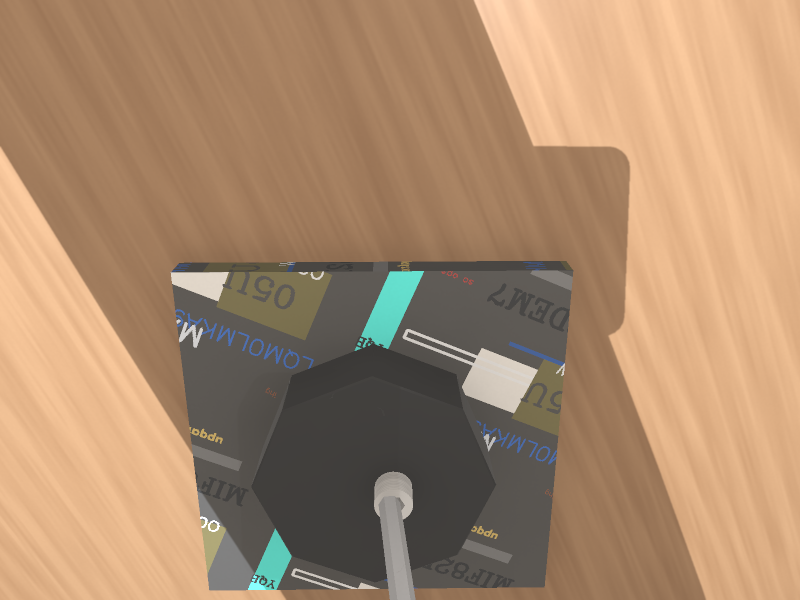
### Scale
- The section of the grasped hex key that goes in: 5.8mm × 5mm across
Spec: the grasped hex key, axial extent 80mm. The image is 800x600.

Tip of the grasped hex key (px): [389, 502]
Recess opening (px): [393, 505]
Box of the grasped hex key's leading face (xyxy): [379, 495, 399, 510]
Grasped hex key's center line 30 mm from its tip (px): [401, 593]
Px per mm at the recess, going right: 3.7
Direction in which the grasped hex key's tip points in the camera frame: [-0.11, -0.42, 0.90]
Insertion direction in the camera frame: [-0.01, -0.35, 0.94]
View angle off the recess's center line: 37 degrees
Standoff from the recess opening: 1.5 mm
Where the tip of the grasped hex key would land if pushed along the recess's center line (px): [389, 499]
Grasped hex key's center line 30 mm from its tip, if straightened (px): [389, 585]
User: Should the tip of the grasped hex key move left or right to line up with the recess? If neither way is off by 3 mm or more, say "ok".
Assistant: ok
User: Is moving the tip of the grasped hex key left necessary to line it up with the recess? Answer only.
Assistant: No
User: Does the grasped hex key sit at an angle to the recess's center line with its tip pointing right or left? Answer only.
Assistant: Left
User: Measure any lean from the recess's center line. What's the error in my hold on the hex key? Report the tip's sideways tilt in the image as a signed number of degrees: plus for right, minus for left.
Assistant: -5°
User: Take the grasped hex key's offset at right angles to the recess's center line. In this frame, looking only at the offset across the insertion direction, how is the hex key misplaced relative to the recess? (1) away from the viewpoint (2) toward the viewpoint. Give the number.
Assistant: 2
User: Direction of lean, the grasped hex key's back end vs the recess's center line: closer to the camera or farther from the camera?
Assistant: Farther
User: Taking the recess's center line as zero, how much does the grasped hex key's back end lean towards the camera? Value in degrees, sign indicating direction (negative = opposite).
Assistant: -5
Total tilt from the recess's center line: 7 degrees
